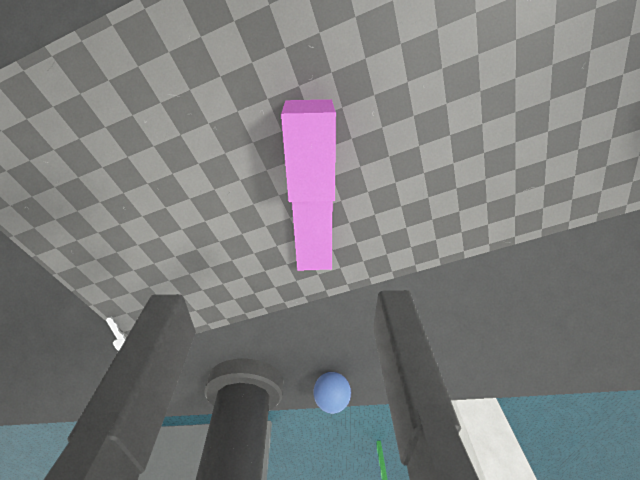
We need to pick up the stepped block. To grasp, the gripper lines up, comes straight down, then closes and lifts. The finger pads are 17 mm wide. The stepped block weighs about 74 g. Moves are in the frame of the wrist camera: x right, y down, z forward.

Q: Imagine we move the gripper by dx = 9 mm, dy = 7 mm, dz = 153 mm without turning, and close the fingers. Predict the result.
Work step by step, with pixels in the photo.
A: Open fingertips: [278, 278] and [352, 277]
Their height above the table: 19 mm
Way in: clear.
Between the pads: nothing. They close 9 mm short of it.
Answer: The fingers miss it, and close on air.

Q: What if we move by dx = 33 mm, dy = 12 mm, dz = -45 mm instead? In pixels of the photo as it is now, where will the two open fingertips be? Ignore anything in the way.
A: [264, 434] and [587, 424]

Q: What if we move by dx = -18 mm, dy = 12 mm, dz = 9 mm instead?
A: [152, 342] and [322, 338]

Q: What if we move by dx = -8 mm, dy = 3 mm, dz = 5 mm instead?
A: [174, 317] and [350, 314]

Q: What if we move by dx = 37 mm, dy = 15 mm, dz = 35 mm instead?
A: [307, 328] and [444, 325]

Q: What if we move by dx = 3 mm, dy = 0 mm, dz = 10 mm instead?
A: [209, 307] and [377, 304]

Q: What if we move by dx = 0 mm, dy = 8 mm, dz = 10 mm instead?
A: [202, 328] and [370, 325]

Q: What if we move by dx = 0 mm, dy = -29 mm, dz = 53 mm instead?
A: [234, 232] and [356, 230]
